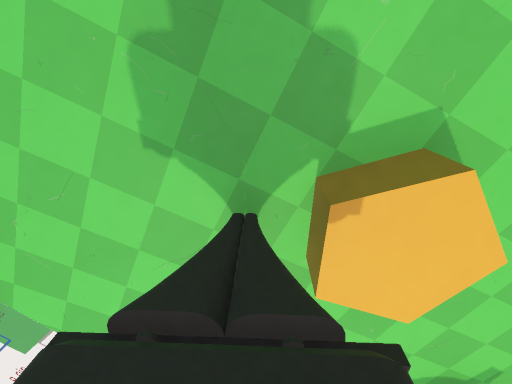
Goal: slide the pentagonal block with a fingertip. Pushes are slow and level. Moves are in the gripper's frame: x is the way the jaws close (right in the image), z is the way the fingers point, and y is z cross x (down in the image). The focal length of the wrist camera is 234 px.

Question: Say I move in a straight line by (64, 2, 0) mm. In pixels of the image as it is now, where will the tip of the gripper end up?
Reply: (369, 226)

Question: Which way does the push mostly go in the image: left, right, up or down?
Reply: right

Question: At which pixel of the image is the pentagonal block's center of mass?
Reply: (388, 238)

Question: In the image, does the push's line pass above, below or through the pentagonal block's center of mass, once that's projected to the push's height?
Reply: Through it

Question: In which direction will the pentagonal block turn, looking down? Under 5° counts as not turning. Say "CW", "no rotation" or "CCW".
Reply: no rotation

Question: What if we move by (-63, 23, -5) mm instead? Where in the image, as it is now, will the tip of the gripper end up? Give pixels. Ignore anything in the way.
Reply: (130, 260)

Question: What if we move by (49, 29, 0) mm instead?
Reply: (333, 266)
